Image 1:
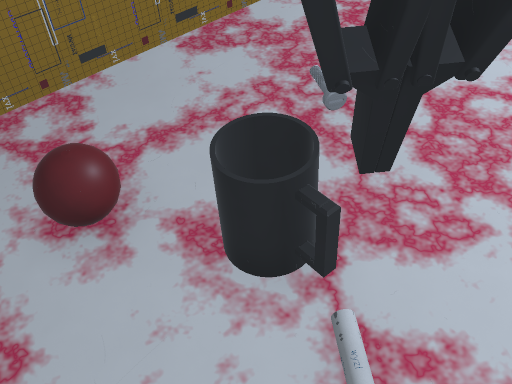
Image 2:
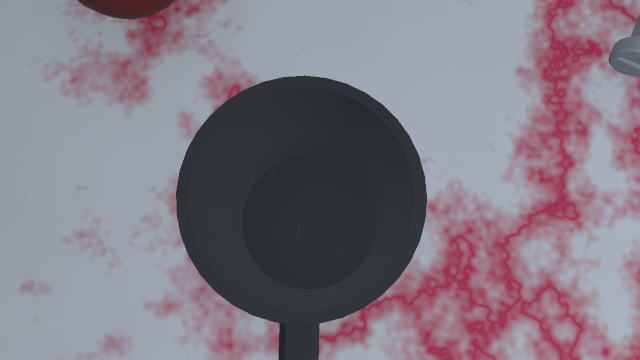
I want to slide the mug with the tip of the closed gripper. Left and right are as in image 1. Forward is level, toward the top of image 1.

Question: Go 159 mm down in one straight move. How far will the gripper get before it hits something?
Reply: About 154 mm
